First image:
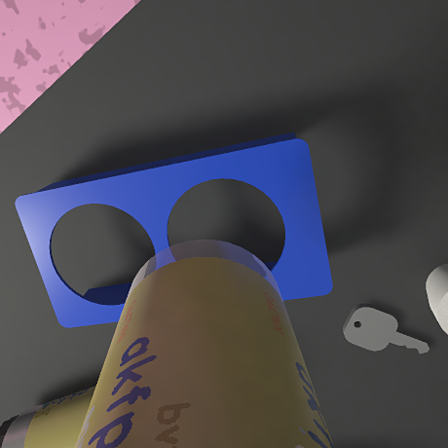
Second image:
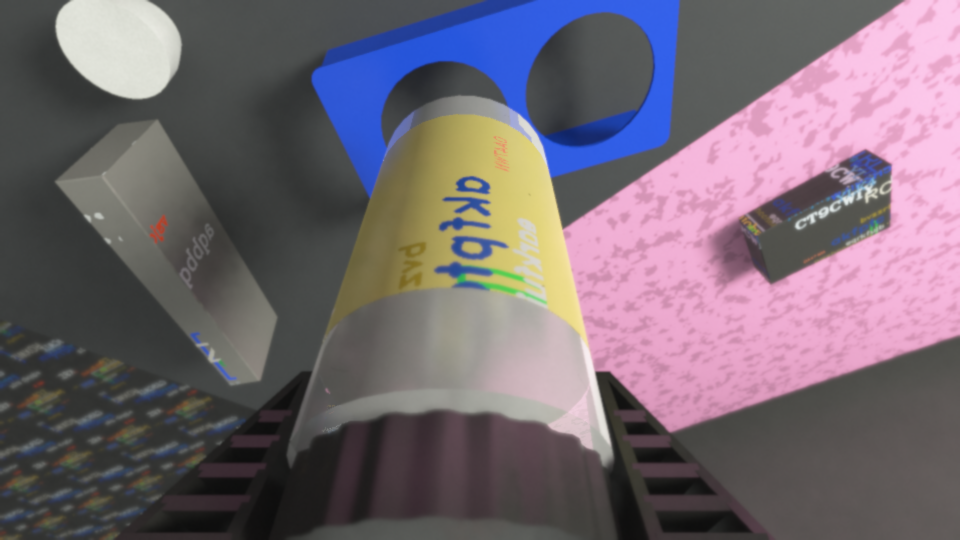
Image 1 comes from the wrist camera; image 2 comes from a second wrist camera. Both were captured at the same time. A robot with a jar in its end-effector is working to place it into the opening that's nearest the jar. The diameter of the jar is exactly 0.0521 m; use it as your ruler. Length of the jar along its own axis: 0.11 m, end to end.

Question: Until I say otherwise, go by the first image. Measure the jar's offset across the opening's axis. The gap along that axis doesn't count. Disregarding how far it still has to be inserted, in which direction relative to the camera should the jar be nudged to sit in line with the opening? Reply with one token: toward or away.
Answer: toward
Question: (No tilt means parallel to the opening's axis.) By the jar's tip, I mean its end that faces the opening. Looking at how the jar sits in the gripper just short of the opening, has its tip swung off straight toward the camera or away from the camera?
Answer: Its tip has swung 2° away from the camera.
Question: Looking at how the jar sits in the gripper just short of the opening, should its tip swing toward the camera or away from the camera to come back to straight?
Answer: Its tip should swing 2° toward the camera.
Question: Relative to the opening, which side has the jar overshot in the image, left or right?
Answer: Left
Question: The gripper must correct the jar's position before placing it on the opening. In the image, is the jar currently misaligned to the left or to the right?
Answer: To the left
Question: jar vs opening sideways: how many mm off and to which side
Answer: 1 mm, left
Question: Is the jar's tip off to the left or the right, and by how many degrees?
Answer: The left, 8°
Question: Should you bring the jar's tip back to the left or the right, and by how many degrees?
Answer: The right, 8°
